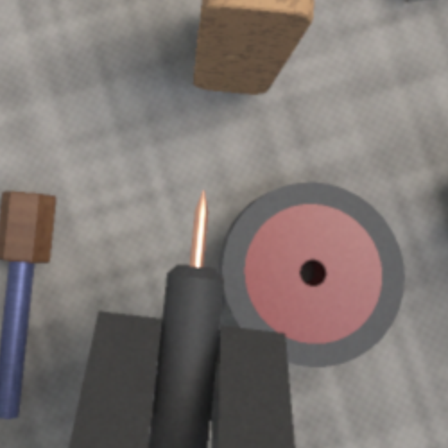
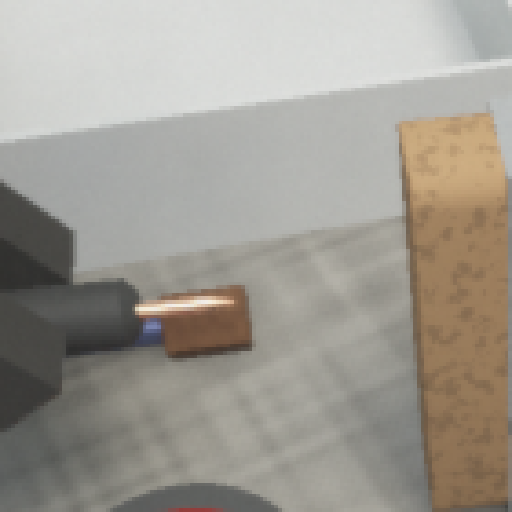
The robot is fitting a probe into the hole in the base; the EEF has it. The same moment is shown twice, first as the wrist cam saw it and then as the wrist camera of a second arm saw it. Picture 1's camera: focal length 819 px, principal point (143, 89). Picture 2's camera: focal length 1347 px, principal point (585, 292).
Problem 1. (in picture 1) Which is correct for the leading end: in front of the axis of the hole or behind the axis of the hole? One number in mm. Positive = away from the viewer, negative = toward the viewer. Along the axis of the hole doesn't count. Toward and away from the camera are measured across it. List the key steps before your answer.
Picture 1: leading end at (203, 190), hole at (234, 55)
Picture 2: leading end at (233, 301), hole at (414, 312)
Let g be the gap along the axis, d the offset away from picture 1's camera, and s the offset to the right in picture 1
s ≈ -3.7 mm
In picture 1 it looks 28.0 mm out along the axis: 0.98 g + 0.22 d = 28.0
In picture 2 it looks -5.4 mm across the axis (down is positive): 0.73 d + 0.68 s = -5.4
Solving: g = 29.5 mm, d = -4.0 mm
Final answer: -4.0

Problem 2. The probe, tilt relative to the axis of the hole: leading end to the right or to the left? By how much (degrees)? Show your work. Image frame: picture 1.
Leading end at (203, 190)
30 mm back along its center line: (188, 342)
If it were straight, that would be at (188, 342)
The difference has a component of 0.0 px to the left
At about 5.06 px/mm, that's 0.0 / 5.06 = 0.0 mm
Its rear end leans asin(0.0 / 30) = 0° that way
Final answer: 0 deg
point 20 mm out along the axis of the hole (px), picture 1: (225, 148)
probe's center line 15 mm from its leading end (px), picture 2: (140, 311)
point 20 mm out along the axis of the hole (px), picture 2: (295, 326)
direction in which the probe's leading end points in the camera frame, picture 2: [0.98, -0.11, 0.16]
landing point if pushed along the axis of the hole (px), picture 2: (410, 281)
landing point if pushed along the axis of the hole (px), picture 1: (217, 50)
